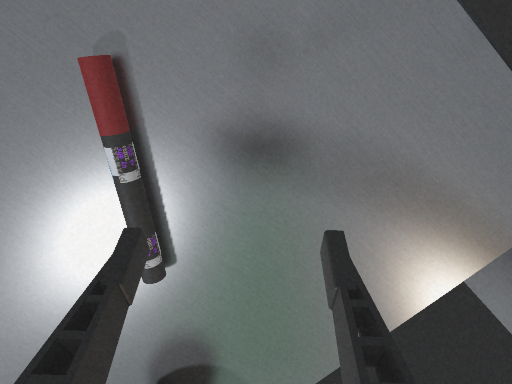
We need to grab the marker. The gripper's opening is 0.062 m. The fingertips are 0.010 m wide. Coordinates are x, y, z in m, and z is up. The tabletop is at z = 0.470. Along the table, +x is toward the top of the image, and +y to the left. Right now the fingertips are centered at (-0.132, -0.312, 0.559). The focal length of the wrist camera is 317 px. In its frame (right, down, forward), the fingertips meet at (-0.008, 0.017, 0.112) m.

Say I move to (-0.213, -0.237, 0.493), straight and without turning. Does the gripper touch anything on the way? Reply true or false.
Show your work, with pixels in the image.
Path of the gripper's tip: (233, 240) to (131, 294)
Height above the table: 0.089 m to 0.023 m
Nothing is in the way.
Answer: false

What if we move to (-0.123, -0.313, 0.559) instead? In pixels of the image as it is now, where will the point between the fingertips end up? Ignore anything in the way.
(237, 218)

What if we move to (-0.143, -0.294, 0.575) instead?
(177, 297)

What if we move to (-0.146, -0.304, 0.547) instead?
(218, 255)

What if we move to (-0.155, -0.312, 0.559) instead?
(235, 292)

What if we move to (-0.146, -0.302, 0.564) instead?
(208, 280)

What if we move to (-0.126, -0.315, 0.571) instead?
(241, 244)

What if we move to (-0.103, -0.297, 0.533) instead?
(200, 141)

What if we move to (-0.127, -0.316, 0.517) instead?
(250, 184)
